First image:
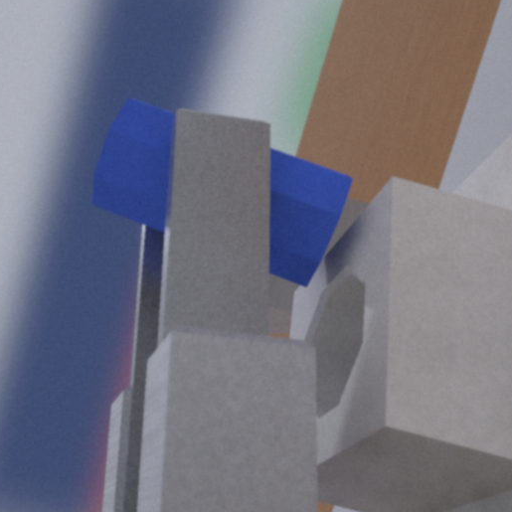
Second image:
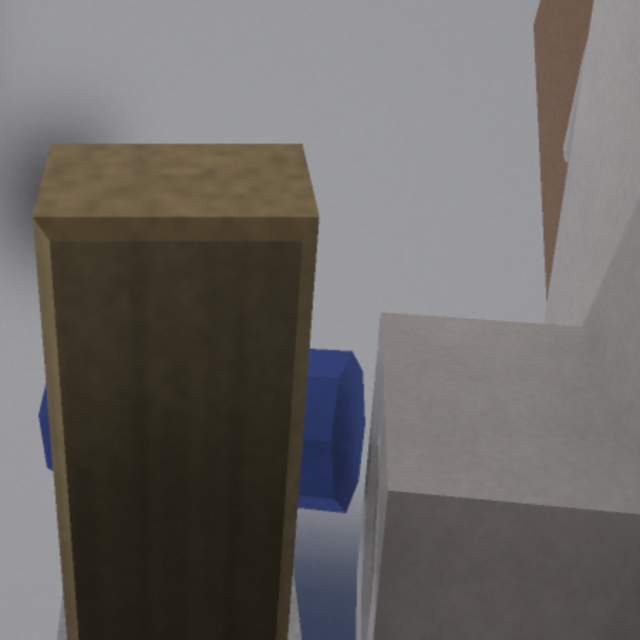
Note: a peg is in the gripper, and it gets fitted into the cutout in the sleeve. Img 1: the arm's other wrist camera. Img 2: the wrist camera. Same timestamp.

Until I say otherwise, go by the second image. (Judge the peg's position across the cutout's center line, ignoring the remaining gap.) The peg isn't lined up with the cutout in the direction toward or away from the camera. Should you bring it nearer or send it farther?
Nearer
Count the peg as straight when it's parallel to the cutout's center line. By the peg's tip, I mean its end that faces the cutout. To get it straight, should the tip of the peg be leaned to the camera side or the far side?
Lean it 13° to the far side.
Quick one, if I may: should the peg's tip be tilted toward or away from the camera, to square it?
Away
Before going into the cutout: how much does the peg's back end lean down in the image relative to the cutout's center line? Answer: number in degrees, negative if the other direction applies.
0
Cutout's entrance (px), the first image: (329, 343)
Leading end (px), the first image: (328, 231)
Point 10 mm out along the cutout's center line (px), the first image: (256, 323)
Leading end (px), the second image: (349, 432)
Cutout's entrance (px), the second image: (369, 540)
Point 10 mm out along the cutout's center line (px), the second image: (261, 530)
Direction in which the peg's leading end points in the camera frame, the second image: [0.93, 0.03, -0.36]
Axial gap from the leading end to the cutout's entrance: 2.1 mm
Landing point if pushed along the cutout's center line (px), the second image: (369, 433)
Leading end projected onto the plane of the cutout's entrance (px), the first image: (342, 235)
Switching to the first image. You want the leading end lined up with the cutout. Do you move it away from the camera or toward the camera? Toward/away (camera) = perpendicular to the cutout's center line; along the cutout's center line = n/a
Toward
